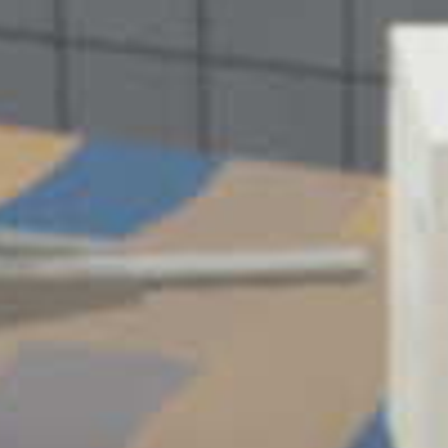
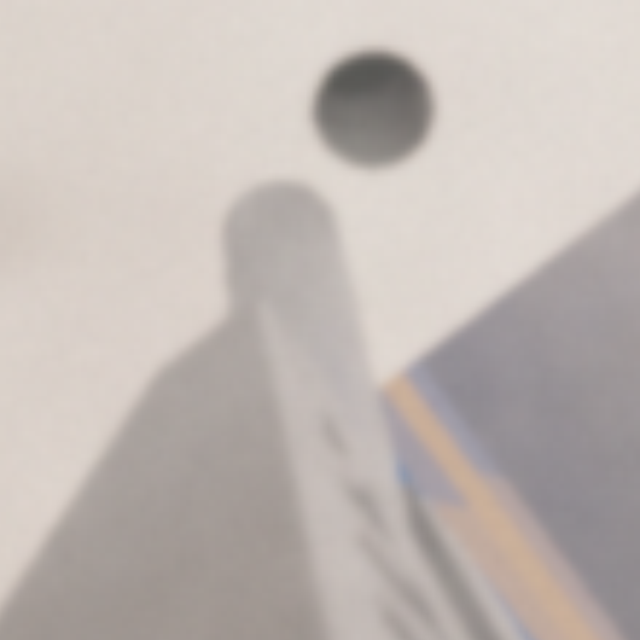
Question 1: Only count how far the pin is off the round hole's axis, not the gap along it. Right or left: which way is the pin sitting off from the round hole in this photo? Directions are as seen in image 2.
left
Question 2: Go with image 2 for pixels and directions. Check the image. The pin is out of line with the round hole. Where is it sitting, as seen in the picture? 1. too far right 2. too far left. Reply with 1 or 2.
2
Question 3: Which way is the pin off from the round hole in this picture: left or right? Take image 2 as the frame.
left
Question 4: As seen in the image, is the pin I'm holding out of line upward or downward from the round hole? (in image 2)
downward
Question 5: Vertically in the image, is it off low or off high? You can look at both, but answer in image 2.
Low
